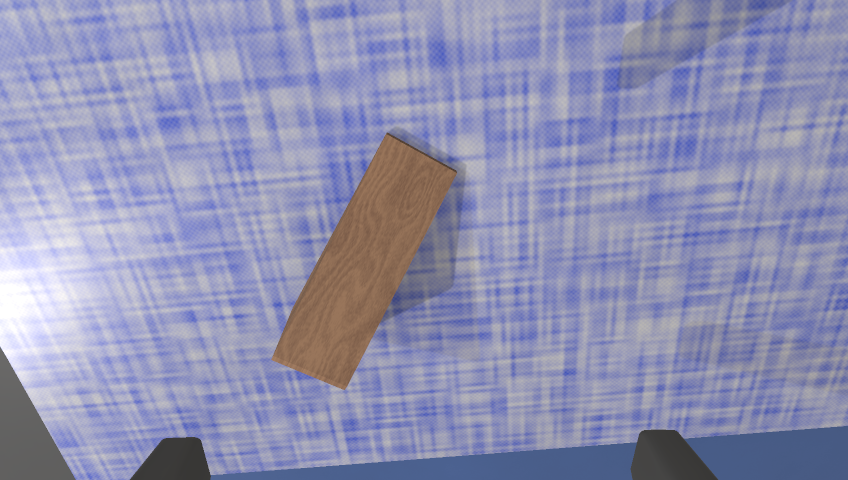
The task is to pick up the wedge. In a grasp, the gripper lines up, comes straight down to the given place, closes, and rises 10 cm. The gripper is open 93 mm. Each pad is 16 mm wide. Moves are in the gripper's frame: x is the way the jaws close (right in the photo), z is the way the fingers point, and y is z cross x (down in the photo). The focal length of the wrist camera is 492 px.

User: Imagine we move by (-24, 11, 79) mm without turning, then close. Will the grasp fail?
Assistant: No
